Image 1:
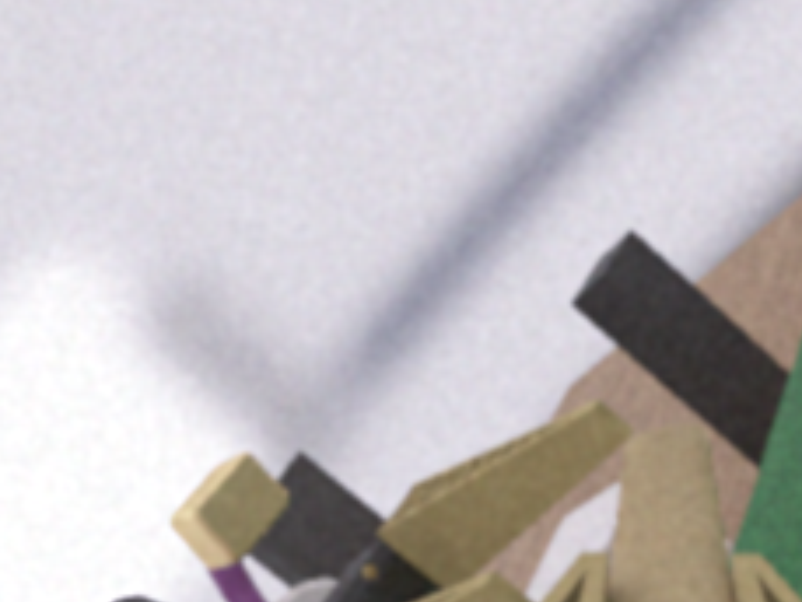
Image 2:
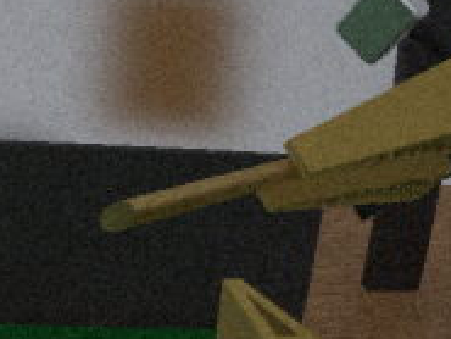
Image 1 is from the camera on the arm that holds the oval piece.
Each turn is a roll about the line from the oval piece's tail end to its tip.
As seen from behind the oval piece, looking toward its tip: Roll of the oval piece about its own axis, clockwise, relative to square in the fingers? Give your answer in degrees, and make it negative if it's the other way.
-15
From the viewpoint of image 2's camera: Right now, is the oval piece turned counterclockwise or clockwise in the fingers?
Clockwise
